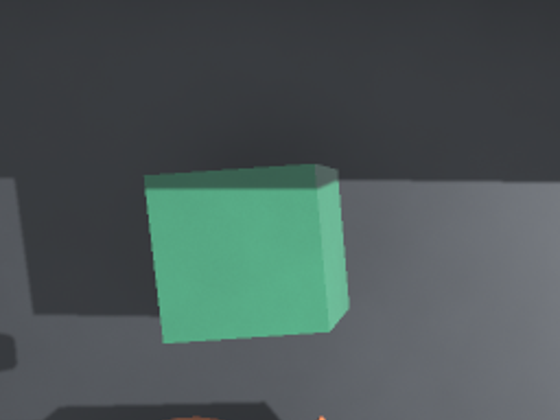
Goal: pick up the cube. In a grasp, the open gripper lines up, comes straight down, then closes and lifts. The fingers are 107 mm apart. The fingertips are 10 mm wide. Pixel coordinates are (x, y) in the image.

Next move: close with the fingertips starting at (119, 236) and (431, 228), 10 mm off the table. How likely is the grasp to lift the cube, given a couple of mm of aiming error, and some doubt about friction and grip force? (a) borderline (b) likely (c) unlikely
b
